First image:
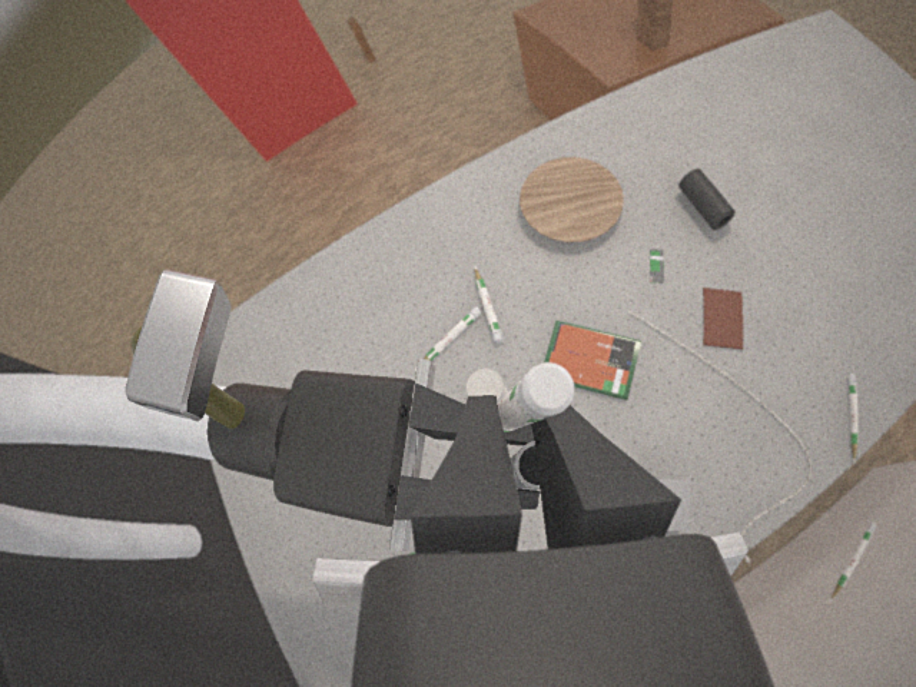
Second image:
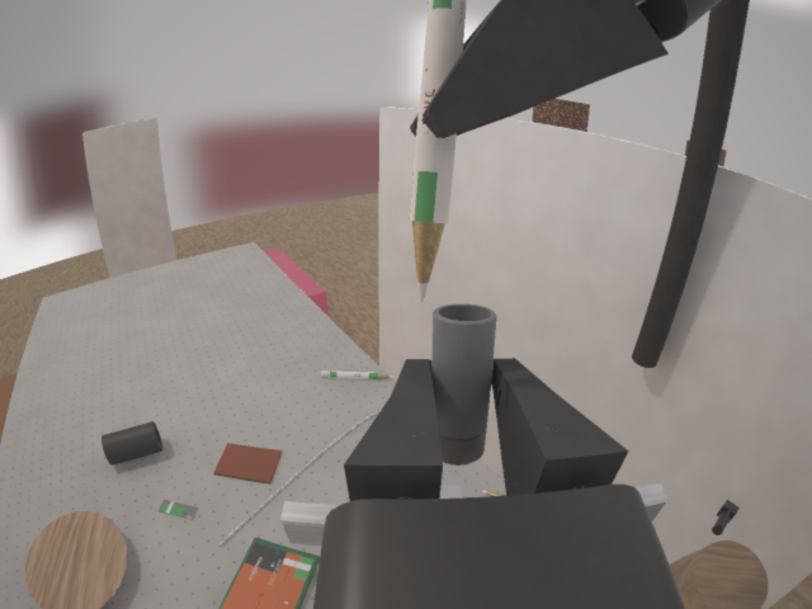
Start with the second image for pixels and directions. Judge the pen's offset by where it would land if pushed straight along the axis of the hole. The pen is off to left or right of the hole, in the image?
Left

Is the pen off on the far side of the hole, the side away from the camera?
No

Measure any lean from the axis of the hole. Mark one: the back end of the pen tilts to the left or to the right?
right

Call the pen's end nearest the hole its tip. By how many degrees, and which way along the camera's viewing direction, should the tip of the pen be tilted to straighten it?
3.5° away from the camera

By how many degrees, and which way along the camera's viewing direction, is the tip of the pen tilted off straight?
3.5° toward the camera
